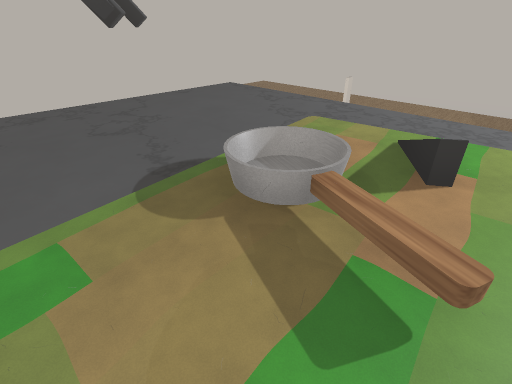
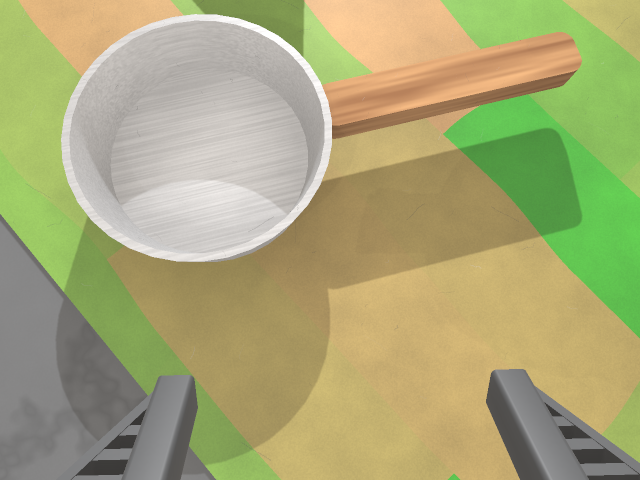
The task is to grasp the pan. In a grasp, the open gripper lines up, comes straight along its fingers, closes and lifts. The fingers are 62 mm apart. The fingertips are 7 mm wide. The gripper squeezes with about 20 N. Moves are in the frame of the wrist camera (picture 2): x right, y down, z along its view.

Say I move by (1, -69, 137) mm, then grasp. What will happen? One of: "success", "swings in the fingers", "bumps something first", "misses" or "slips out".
swings in the fingers
